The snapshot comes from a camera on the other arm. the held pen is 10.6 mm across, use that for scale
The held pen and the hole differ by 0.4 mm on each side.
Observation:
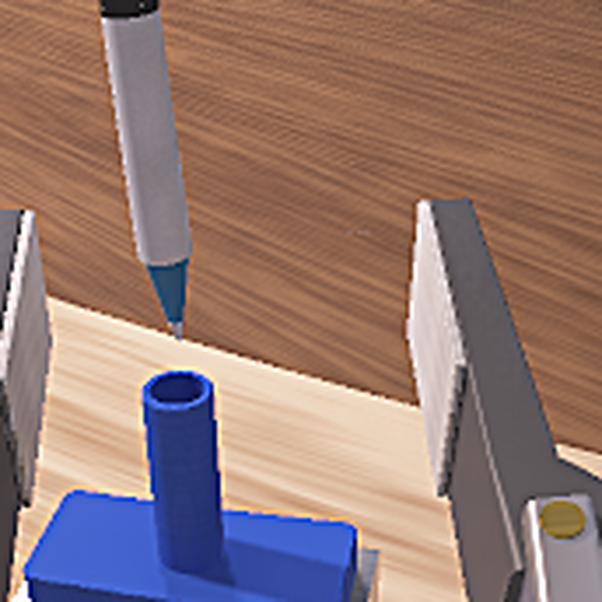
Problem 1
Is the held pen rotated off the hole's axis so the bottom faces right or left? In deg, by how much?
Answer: right, 4 degrees
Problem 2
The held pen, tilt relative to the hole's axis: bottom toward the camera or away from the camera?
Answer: toward
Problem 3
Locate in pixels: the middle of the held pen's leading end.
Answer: (178, 340)
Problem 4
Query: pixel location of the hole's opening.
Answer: (177, 389)
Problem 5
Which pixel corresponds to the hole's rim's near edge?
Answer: (178, 404)
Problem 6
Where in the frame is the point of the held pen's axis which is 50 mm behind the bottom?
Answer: (143, 103)
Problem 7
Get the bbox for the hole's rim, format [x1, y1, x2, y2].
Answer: [149, 373, 205, 404]
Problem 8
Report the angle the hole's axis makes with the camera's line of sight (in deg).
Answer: 56 degrees
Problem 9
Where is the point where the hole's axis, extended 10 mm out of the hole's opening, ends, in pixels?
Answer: (174, 347)
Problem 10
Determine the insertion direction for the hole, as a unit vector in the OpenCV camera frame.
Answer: [0.04, 0.94, 0.33]
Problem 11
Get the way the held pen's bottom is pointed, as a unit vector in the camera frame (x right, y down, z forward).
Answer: [0.11, 0.95, 0.29]
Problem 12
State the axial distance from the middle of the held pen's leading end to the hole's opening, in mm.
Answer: 11.0 mm
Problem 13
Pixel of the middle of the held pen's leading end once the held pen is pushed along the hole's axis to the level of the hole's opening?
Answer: (182, 386)
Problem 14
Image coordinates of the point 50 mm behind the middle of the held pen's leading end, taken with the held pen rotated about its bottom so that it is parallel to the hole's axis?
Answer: (161, 105)
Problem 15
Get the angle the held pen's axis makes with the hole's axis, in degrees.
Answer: 4 degrees
